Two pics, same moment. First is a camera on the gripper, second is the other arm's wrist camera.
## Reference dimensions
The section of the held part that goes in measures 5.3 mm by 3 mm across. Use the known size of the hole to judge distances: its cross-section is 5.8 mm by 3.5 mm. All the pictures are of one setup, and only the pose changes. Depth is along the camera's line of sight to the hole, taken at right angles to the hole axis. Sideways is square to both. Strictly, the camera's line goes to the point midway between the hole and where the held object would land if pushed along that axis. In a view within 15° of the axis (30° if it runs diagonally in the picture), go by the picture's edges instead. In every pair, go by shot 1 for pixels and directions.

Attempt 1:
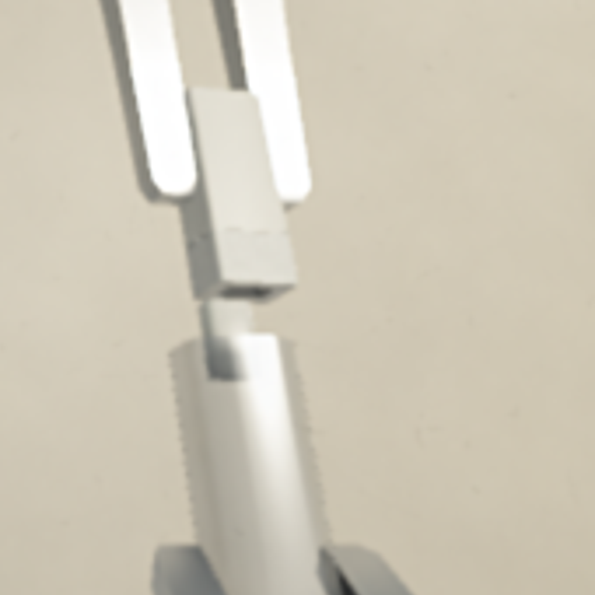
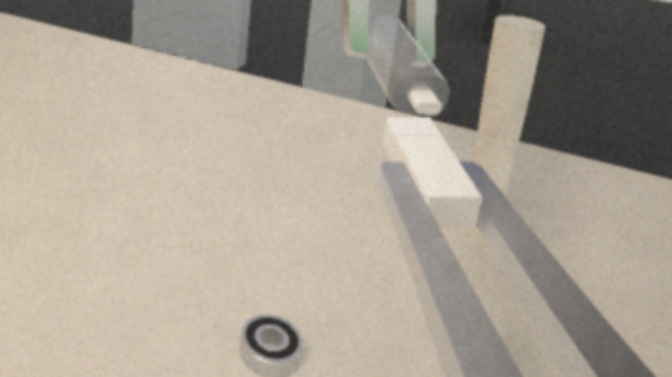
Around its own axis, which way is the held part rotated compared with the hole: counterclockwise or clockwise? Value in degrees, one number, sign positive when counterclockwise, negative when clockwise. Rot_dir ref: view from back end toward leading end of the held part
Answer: 3
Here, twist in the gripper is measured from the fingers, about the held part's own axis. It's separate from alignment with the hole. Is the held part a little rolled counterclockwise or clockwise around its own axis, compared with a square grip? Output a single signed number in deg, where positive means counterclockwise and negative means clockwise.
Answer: -6
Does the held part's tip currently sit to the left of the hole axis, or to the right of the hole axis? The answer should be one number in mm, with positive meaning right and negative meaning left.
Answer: -2
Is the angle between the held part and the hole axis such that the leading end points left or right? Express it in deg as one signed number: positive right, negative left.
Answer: 0
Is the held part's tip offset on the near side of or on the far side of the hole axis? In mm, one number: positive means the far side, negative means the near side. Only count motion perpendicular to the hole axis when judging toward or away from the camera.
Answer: -6
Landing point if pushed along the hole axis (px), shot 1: (218, 278)

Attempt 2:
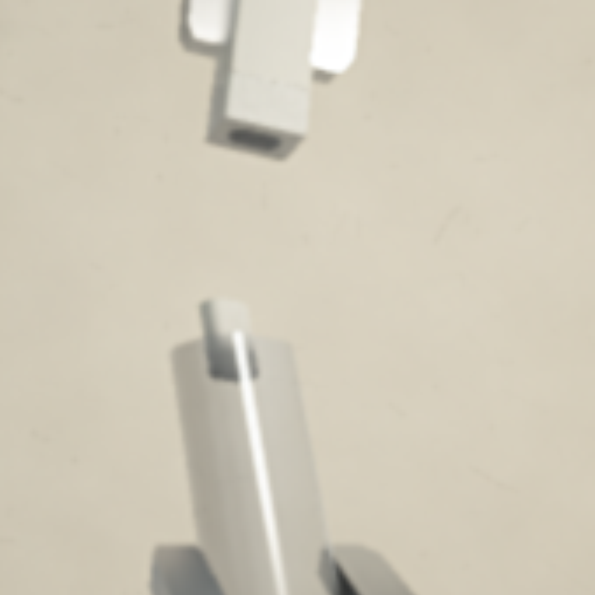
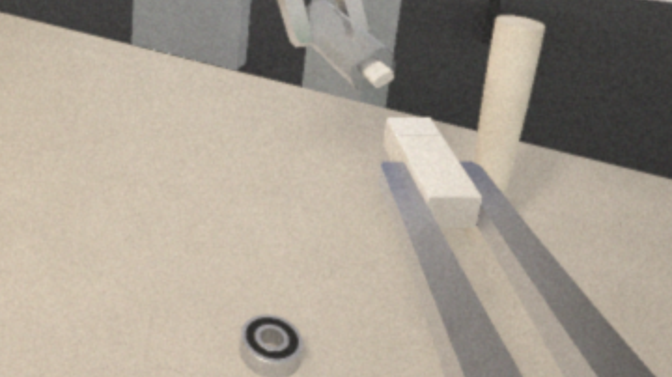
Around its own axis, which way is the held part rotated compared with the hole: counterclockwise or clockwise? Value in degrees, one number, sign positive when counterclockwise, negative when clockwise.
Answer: -26
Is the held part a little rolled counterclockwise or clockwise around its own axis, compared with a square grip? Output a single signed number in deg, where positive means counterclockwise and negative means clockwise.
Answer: -27
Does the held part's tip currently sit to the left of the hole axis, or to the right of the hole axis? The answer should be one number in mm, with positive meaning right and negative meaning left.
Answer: -1
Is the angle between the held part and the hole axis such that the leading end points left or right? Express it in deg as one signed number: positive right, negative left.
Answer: -15
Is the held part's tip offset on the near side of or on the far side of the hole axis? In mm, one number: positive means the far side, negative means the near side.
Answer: -1
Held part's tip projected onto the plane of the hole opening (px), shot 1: (242, 134)

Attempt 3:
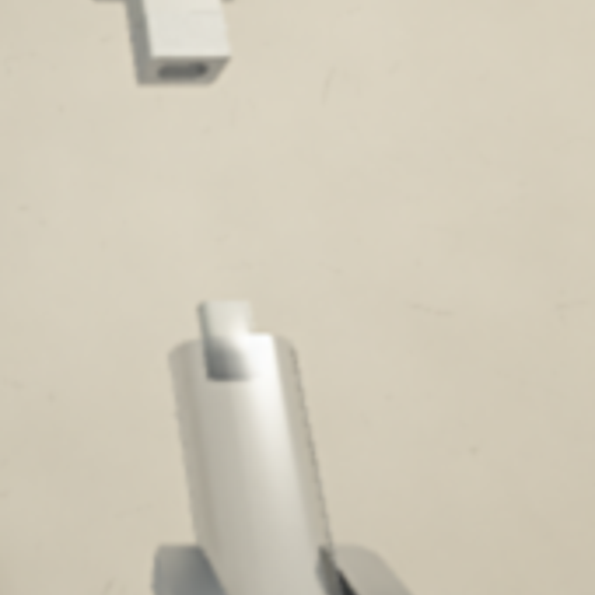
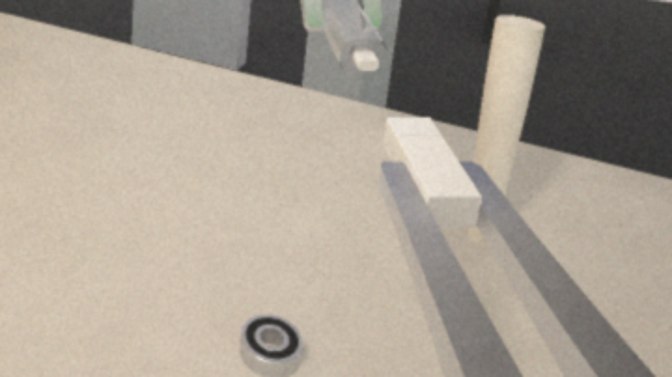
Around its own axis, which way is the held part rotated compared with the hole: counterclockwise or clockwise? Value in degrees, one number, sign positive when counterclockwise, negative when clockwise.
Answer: 0
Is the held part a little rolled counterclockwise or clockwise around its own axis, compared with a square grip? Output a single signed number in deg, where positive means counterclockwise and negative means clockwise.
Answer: 0
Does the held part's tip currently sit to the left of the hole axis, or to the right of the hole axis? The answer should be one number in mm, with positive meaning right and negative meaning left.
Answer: 0
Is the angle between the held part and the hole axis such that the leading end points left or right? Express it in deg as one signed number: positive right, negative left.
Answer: 0
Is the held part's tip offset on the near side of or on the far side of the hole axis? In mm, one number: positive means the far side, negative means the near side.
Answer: 0
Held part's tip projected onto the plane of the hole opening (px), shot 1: (182, 71)

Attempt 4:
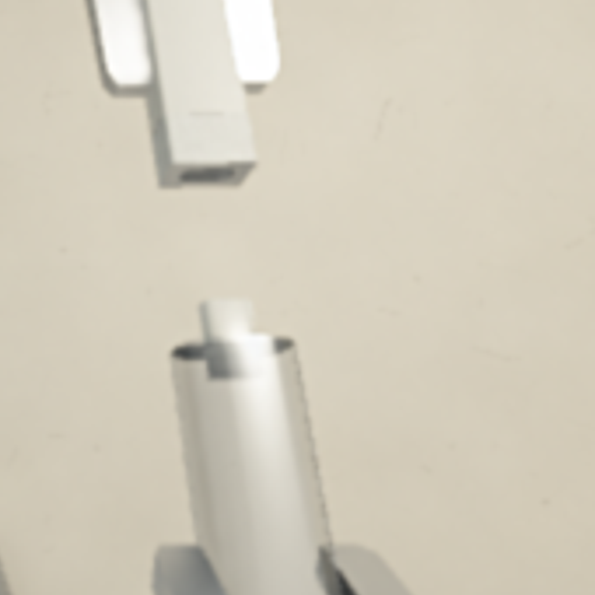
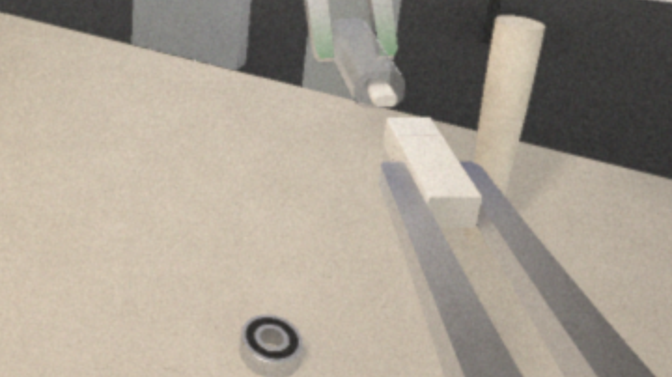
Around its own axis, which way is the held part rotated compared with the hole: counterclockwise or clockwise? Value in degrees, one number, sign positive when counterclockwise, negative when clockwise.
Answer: -3
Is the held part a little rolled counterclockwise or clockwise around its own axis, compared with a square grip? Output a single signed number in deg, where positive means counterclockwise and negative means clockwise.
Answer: 0
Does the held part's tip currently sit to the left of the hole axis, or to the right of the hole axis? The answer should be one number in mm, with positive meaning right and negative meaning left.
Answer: 0
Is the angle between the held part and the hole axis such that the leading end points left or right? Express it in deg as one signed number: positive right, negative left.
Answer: 0
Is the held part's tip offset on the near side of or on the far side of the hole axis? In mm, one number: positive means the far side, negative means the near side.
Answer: 1
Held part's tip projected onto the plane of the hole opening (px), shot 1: (203, 180)

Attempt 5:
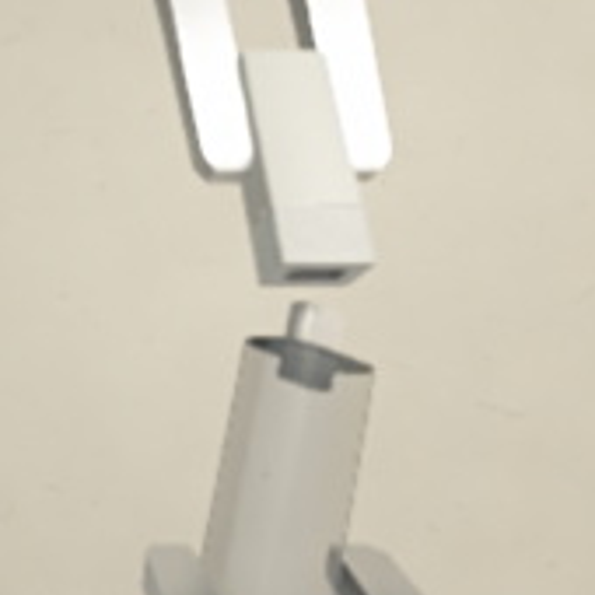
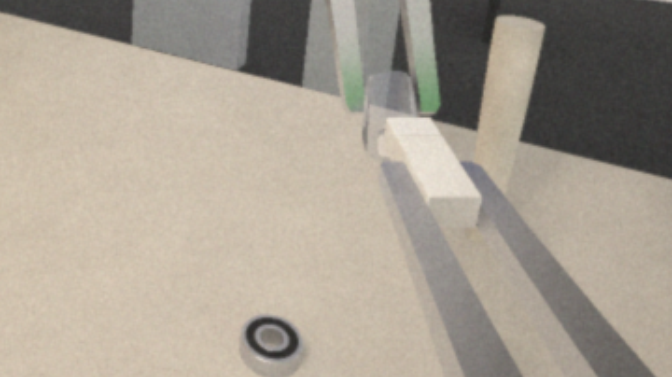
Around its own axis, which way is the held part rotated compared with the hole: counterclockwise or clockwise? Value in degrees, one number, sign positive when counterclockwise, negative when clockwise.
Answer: -18
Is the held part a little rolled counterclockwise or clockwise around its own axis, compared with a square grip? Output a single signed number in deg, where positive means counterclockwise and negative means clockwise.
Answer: -16
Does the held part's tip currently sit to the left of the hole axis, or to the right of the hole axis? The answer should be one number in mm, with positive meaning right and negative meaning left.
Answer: -1
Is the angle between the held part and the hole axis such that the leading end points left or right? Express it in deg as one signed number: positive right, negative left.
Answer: 19
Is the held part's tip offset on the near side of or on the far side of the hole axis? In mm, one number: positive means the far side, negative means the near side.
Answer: 6
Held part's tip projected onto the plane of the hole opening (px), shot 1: (314, 293)
